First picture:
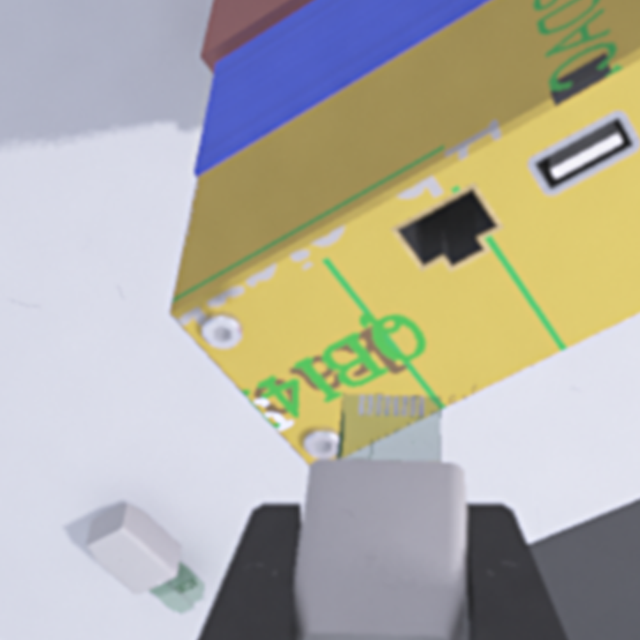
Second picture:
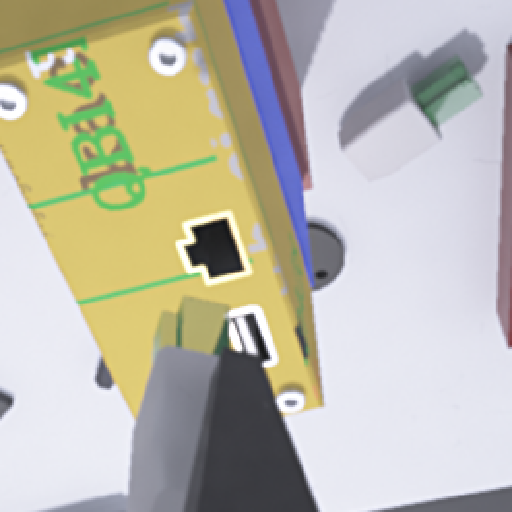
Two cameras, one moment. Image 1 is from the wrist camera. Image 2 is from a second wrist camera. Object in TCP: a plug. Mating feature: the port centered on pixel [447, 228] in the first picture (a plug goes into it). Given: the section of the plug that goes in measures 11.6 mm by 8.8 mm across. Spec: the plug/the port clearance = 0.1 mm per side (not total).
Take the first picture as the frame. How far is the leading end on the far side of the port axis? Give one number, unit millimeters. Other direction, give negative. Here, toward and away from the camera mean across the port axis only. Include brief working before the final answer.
The first picture: leading end at (392, 414), port at (447, 228)
The second picture: leading end at (195, 331), port at (218, 248)
Let g be the gap along the axis, d the offset away from the first picture's camera, and s the offset to the right in the first picture
s ≈ -7.8 mm
In the first picture it looks 21.3 mm out along the axis: 0.53 g + 0.85 d + 0.03 s = 21.3
In the second picture it looks 11.5 mm out along the axis: 0.58 g - 0.19 d + 0.79 s = 11.5
Solving: g = 32.2 mm, d = 5.3 mm
So: 5.3
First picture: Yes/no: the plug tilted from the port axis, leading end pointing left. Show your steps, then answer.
Leading end at (392, 414)
30 mm back along its center line: (381, 604)
If it were straight, that would be at (393, 603)
The difference has a component of 12.7 px left
At about 9.75 px/mm, that's 12.7 / 9.75 = 1.3 mm
Its rear end leans asin(1.3 / 30) = 2° that way, so its leading end points right
So: no
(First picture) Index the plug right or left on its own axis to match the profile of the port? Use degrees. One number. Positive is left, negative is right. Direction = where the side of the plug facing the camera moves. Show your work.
Across its leading end, its midline runs from (343, 413) to (440, 416)
Matched to the port, that would run from (351, 433) to (433, 395)
So it's rolled about 33° right
So: 33
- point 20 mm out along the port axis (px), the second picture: (218, 324)
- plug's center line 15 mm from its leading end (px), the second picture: (195, 401)
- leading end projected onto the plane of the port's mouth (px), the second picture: (197, 204)
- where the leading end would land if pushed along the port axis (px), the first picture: (391, 263)
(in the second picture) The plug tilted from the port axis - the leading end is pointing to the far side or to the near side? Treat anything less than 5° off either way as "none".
none
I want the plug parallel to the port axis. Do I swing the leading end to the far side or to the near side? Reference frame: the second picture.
near side
